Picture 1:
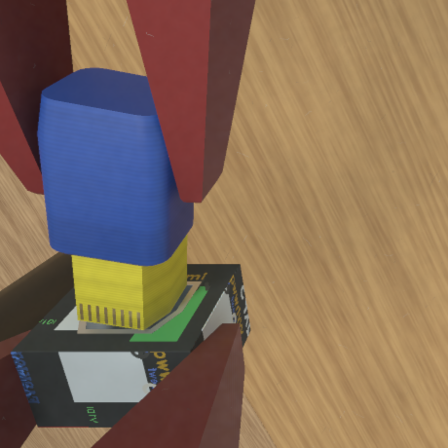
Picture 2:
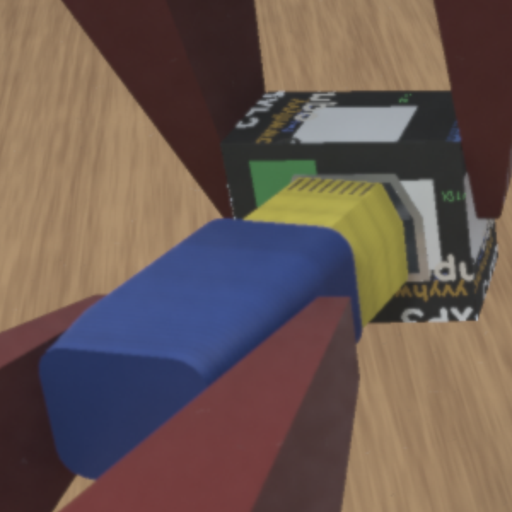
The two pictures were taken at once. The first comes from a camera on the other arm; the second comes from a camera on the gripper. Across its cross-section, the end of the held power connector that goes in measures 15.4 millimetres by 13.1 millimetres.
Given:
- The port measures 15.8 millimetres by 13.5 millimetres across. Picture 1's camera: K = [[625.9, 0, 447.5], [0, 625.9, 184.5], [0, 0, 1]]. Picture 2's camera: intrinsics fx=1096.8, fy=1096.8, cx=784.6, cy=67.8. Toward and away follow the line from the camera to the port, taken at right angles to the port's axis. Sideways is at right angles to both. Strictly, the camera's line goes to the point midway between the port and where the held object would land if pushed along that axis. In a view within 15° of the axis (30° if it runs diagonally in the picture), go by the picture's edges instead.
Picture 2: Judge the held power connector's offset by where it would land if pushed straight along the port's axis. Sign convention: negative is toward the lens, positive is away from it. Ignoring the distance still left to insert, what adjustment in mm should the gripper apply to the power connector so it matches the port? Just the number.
1.4
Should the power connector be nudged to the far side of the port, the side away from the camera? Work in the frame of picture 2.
Yes
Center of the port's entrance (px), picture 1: (135, 306)
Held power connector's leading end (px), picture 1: (128, 301)
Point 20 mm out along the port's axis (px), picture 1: (111, 206)
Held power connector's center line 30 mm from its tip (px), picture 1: (122, 150)
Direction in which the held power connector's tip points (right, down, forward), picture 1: [-0.20, 0.87, 0.45]
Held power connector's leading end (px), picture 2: (346, 226)
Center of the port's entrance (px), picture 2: (352, 229)
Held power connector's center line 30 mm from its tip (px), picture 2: (198, 360)
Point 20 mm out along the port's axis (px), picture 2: (300, 320)
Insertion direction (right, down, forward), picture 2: [-0.07, -0.37, 0.93]
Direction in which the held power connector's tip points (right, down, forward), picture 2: [0.12, -0.31, 0.94]
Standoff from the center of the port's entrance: 0.21 cm
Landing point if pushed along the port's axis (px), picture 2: (351, 218)
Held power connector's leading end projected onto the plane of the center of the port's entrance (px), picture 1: (131, 311)
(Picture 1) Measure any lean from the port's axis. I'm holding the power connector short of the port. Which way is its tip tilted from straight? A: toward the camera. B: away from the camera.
B
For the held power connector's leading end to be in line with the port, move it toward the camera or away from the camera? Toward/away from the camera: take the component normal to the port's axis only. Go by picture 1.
Away
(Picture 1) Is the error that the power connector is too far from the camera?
No
